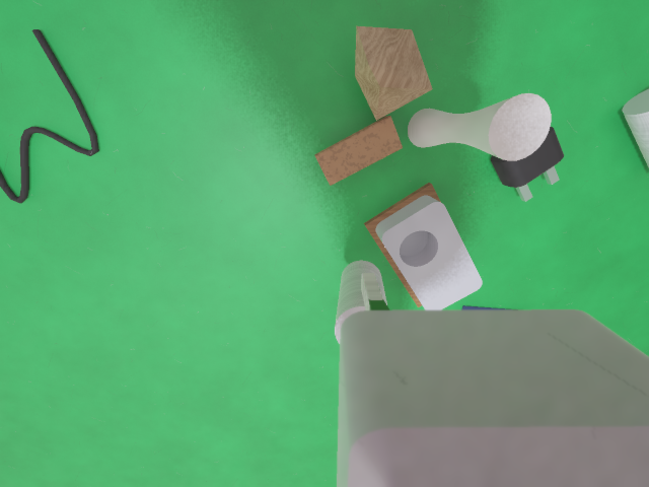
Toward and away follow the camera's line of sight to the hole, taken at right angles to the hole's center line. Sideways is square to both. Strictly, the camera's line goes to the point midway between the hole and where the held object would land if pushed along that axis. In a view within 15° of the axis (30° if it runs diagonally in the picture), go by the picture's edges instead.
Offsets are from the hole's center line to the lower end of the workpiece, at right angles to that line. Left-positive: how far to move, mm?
-49 mm
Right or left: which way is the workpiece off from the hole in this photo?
It's off to the left.
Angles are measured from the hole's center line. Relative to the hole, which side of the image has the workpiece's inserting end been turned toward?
Right
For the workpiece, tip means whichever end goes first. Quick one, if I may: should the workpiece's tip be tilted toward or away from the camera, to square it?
Toward
